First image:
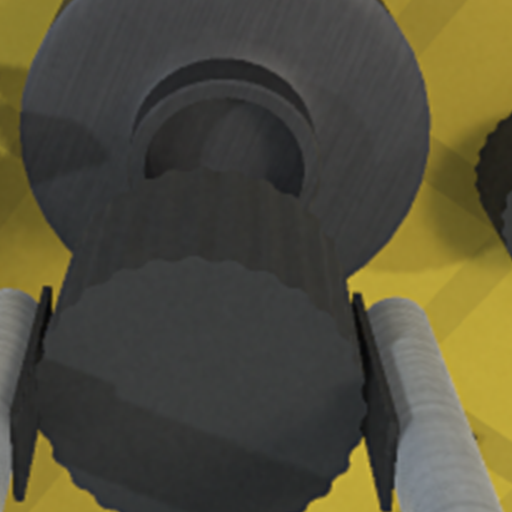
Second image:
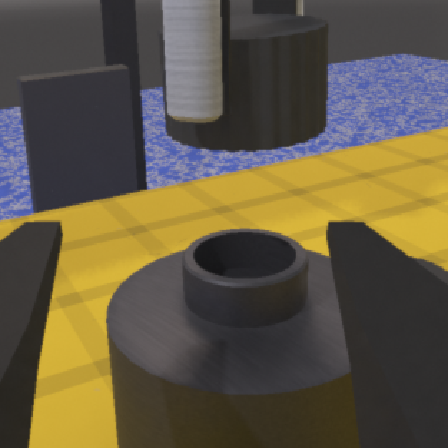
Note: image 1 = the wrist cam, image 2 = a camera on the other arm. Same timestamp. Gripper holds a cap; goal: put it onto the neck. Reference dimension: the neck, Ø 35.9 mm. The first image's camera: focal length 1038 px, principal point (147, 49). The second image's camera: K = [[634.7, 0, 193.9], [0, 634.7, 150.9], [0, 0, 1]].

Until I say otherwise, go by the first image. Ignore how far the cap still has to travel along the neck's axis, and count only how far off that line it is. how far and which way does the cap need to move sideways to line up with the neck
3.3 mm right

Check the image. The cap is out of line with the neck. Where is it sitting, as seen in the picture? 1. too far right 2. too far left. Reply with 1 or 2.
2

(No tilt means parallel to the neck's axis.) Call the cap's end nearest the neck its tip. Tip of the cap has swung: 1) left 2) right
2

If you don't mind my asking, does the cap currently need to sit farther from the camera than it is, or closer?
closer

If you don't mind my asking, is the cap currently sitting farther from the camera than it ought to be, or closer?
farther

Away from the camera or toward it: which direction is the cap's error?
Away from the camera.
